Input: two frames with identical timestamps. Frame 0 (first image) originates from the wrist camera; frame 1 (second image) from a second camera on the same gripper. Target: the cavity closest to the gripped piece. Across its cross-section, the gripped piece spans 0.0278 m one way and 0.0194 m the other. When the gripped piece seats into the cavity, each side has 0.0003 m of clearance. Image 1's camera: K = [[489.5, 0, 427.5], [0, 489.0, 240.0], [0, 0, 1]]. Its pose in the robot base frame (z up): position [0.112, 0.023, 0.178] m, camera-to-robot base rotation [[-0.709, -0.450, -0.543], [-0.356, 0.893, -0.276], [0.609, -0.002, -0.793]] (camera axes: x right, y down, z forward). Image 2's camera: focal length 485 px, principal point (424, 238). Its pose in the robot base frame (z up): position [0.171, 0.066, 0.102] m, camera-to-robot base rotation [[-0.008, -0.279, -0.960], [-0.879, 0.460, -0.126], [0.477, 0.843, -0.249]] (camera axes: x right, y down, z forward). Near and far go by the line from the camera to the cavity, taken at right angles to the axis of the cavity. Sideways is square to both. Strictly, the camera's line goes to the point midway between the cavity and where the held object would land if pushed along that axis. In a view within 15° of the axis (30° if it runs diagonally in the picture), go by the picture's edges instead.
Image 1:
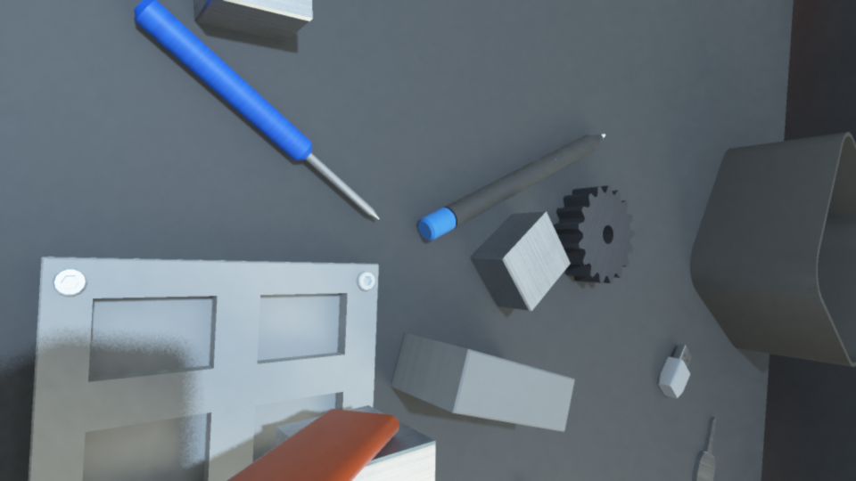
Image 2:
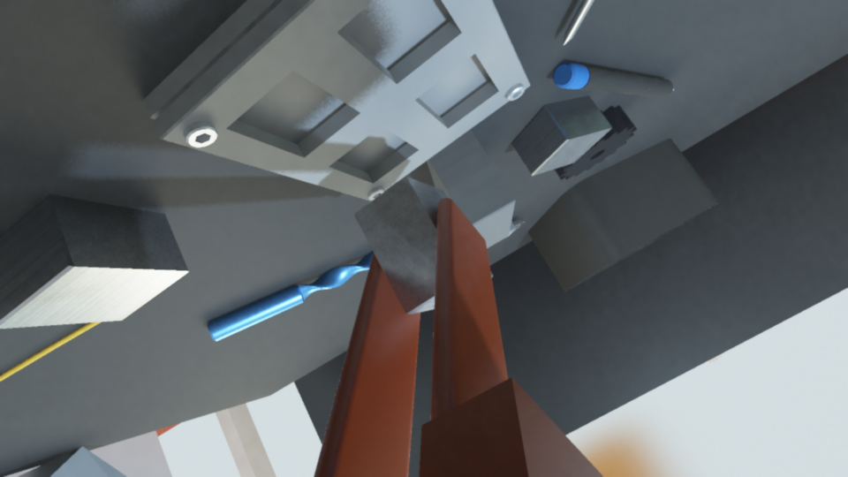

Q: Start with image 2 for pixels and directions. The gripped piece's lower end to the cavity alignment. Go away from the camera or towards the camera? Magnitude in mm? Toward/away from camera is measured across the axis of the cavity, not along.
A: 0.1 mm towards

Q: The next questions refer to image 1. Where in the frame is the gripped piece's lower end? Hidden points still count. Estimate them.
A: (324, 449)

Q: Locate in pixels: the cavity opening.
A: (300, 431)

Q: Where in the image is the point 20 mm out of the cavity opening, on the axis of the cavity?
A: (329, 453)

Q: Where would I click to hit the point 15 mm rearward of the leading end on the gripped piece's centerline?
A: (349, 469)

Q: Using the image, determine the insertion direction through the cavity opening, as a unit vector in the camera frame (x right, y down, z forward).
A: [-0.61, 0.00, 0.79]

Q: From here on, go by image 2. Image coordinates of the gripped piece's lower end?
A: (400, 200)

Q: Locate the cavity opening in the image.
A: (376, 157)

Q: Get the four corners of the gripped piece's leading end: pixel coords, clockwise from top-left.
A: (356, 212), (404, 176), (440, 189), (397, 219)

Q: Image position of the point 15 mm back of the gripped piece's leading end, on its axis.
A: (423, 241)

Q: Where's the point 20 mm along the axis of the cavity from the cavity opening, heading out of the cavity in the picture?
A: (406, 210)

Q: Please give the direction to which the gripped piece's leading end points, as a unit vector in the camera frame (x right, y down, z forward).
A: [-0.47, -0.85, 0.25]

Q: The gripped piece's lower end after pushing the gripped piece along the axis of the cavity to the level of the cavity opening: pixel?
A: (376, 158)

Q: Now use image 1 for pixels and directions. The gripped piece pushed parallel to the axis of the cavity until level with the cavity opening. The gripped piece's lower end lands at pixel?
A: (300, 431)

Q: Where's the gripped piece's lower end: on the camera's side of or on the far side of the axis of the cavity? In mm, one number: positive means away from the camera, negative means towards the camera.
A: 0.1
